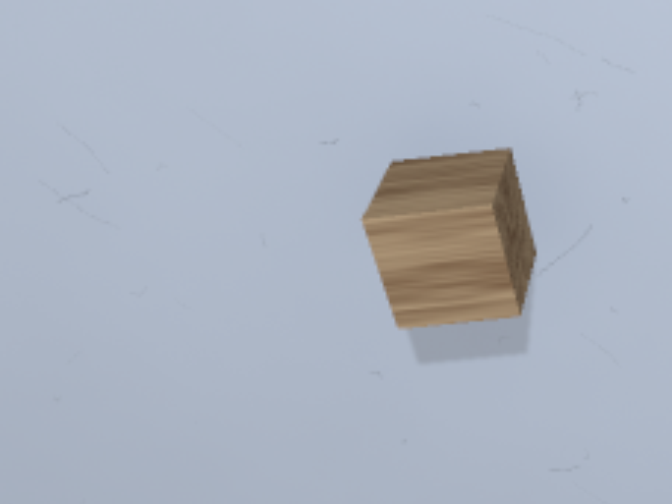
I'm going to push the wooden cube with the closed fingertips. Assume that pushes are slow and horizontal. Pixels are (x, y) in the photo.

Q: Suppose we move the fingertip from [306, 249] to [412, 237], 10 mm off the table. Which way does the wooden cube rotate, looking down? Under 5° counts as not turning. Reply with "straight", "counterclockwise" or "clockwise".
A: straight
